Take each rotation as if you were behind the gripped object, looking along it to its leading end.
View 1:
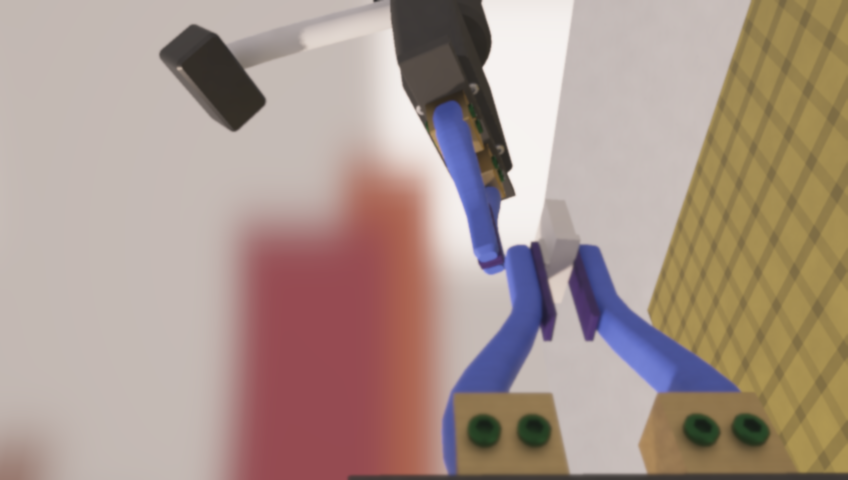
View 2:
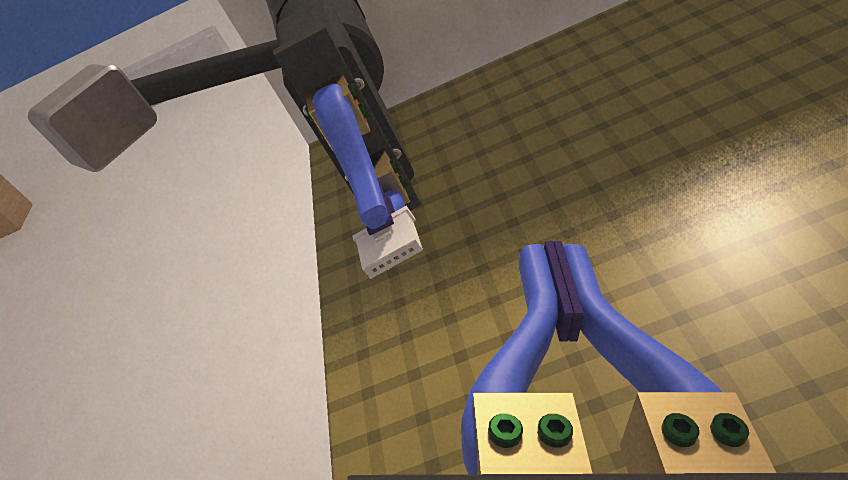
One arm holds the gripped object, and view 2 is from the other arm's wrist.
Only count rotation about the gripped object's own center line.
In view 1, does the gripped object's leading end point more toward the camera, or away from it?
Away
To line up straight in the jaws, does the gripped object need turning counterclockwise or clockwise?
Counterclockwise
